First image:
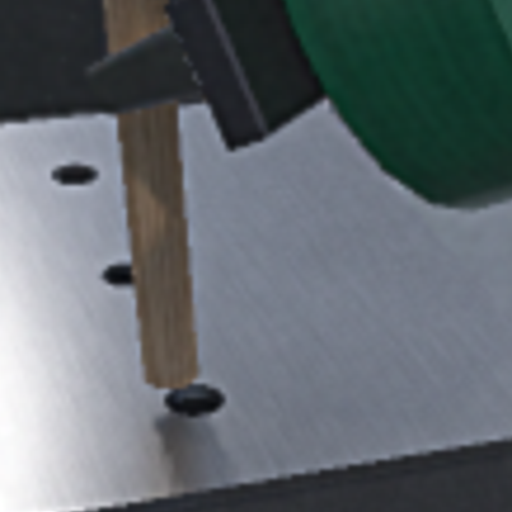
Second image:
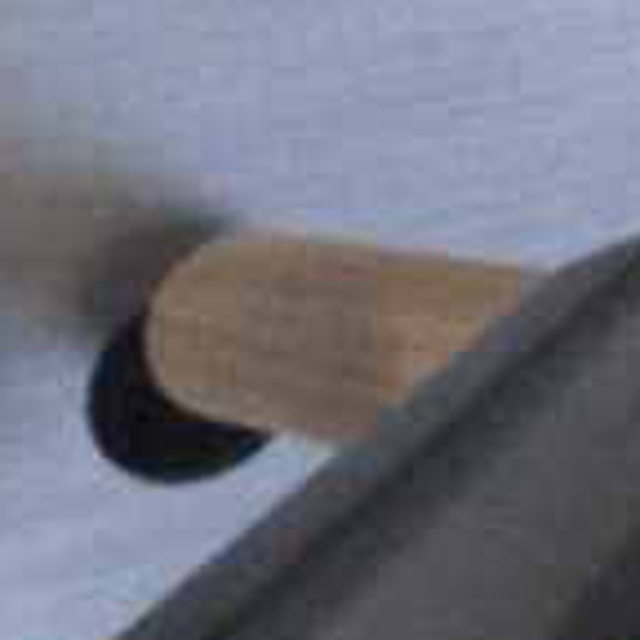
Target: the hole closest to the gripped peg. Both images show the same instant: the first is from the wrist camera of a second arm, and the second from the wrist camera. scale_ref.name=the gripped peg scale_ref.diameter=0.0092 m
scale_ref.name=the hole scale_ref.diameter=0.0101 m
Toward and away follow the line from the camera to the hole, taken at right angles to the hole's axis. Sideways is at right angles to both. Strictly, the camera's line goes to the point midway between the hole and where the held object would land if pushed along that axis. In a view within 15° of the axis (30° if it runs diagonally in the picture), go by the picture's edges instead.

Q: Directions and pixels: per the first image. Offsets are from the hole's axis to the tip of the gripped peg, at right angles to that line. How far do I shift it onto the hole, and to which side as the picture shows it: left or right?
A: 3.8 mm to the right
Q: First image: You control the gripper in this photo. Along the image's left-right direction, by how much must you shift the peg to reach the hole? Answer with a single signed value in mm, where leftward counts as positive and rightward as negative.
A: -3.8 mm
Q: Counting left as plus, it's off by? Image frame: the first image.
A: 3.8 mm
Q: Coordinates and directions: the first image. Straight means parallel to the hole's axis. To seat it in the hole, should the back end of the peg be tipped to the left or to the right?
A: right
